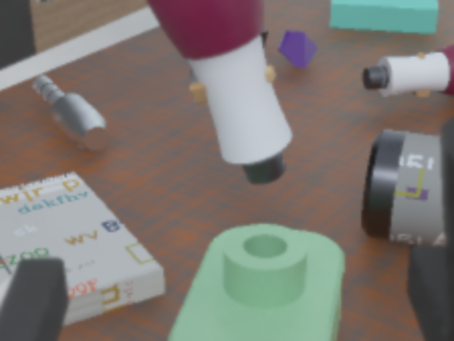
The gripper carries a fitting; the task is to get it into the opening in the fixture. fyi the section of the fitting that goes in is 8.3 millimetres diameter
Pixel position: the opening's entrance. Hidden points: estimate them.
(265, 246)
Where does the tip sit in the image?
(266, 174)
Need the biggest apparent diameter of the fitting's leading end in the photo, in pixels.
39
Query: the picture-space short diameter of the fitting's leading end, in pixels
18
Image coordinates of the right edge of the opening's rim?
(287, 246)
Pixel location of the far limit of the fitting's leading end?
(266, 164)
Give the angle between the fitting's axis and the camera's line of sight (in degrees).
62
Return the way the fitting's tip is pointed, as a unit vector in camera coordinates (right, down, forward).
[0.29, 0.80, 0.52]
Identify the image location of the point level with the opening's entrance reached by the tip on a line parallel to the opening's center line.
(265, 236)
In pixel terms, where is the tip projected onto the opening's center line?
(266, 182)
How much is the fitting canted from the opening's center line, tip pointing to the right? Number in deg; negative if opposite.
18
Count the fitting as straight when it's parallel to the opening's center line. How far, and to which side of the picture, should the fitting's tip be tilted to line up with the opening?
18° to the left
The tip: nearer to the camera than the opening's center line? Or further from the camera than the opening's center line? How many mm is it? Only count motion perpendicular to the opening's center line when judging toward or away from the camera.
4 mm further
